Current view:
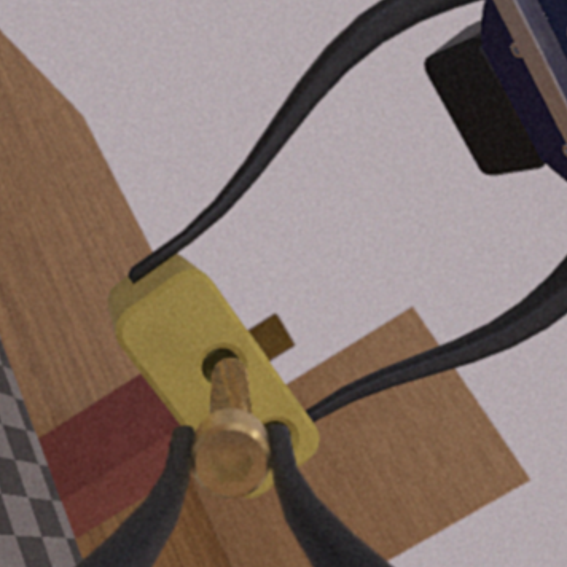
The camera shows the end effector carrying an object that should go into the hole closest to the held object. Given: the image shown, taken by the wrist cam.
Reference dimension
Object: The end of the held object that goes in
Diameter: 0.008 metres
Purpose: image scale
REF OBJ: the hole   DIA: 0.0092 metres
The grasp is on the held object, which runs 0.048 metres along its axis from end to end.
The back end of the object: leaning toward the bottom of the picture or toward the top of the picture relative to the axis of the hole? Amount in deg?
Down, 1°
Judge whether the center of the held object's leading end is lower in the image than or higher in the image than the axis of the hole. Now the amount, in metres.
Higher, 0.0015 m
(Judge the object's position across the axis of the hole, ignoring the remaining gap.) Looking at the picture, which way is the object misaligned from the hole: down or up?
Up
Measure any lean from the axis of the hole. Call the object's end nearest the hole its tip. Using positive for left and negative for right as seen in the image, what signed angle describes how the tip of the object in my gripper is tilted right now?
-11°
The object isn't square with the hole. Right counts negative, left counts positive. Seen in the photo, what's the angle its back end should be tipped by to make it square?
-11°
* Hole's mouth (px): (222, 368)
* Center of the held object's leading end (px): (230, 375)
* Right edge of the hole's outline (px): (241, 367)
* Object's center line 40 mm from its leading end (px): (230, 443)
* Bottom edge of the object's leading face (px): (230, 392)
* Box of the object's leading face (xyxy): [212, 357, 247, 392]
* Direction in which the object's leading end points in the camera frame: [-0.02, -0.20, 0.98]
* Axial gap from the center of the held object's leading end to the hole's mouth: 0.0115 m
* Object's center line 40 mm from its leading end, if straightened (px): (279, 437)
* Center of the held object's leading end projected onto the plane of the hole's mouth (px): (220, 362)
